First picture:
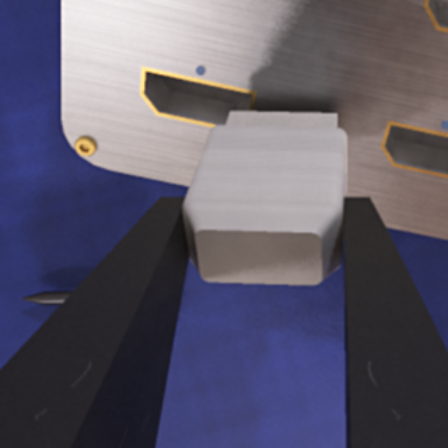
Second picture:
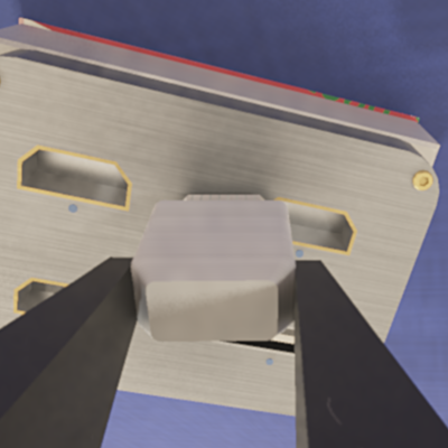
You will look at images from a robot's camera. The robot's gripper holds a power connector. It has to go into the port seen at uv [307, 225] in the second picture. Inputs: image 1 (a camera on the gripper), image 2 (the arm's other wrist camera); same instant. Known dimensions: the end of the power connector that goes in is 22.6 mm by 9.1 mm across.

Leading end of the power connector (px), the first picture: (284, 130)
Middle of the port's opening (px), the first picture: (196, 101)
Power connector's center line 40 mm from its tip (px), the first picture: (261, 247)
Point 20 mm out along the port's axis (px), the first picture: (176, 149)
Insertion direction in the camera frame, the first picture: [0.05, -0.60, 0.80]
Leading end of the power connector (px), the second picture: (224, 213)
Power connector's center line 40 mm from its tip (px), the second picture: (214, 303)
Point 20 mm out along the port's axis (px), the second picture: (314, 263)
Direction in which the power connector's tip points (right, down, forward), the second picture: [-0.07, -0.48, 0.87]
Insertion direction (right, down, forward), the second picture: [-0.07, -0.48, 0.87]
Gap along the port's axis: 3.8 mm
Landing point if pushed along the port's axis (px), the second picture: (225, 207)
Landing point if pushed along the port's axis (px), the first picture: (286, 122)

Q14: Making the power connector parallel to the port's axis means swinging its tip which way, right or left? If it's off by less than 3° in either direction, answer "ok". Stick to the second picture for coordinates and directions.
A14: ok

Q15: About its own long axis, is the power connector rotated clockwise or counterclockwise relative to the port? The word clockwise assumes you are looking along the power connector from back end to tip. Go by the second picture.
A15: Counterclockwise

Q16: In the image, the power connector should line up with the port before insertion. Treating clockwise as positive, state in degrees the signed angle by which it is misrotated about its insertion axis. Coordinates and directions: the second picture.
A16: -13°

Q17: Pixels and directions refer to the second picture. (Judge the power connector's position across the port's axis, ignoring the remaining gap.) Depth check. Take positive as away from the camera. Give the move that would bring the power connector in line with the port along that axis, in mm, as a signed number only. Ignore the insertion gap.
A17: +5.4

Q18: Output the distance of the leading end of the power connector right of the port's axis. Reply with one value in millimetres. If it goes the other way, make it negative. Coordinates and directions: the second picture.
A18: -18.9

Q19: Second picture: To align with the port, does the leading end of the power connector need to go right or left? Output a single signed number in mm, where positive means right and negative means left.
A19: +18.9
